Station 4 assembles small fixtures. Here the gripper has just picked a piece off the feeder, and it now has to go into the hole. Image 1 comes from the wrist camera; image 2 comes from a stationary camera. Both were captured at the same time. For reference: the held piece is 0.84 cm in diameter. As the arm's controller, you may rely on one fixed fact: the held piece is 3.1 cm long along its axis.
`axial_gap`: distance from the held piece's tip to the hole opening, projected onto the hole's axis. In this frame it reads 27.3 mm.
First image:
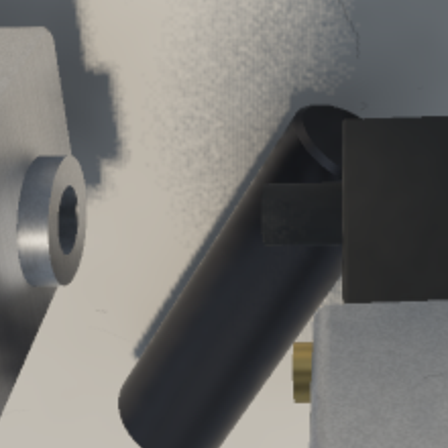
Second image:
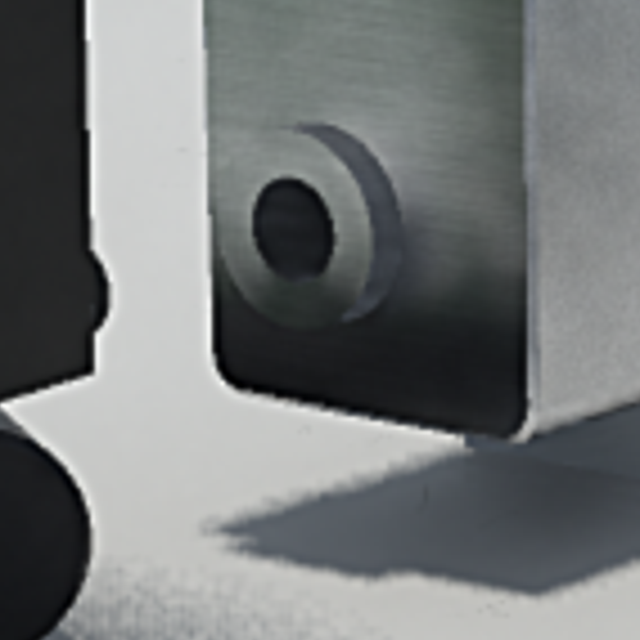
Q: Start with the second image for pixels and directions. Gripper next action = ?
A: It's lined up and straight, so guide it straight in.
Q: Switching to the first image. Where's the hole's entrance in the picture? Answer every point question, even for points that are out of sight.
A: (68, 219)
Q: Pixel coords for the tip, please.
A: (265, 214)
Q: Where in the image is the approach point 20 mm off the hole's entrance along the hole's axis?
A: (212, 217)
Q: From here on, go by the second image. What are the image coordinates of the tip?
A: (72, 288)
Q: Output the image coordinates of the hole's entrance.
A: (293, 230)
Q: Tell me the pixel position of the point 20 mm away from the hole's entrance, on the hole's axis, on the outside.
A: (133, 269)
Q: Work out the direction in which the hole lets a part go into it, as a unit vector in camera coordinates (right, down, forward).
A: [0.54, -0.20, 0.82]
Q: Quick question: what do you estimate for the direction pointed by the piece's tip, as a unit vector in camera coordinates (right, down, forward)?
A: [0.54, -0.20, 0.82]
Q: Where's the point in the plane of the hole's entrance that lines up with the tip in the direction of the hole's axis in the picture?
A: (293, 234)
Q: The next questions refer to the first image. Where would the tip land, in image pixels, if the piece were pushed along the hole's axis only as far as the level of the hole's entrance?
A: (69, 218)
